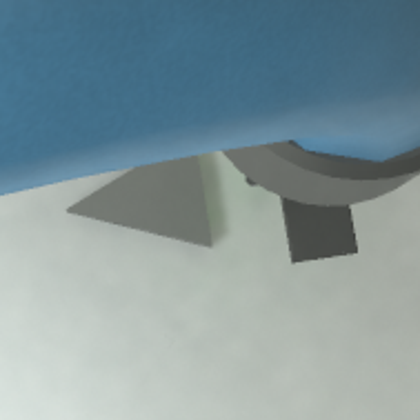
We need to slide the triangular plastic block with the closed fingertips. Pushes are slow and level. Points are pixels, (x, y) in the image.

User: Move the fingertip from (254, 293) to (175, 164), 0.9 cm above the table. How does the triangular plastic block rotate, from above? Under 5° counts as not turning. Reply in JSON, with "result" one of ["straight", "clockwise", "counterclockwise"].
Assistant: {"result": "counterclockwise"}
